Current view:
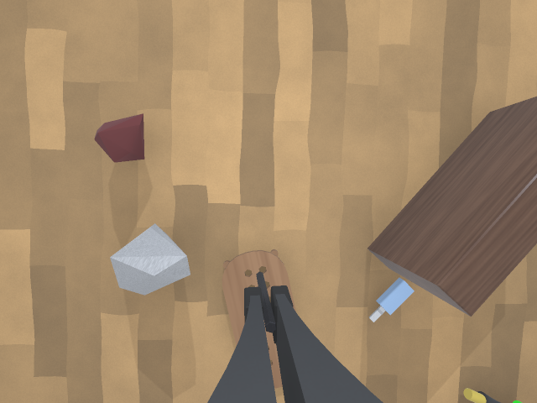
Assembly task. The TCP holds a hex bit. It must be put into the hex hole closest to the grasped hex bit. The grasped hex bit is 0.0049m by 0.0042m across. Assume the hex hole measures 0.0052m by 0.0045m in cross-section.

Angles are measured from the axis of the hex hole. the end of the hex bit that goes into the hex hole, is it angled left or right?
left

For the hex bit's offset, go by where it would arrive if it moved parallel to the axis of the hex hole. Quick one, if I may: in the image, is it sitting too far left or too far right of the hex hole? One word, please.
left

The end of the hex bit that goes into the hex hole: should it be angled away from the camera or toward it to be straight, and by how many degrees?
Away from the camera, 2°

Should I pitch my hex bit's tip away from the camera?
Yes.

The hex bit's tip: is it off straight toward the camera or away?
Toward, by 2°.
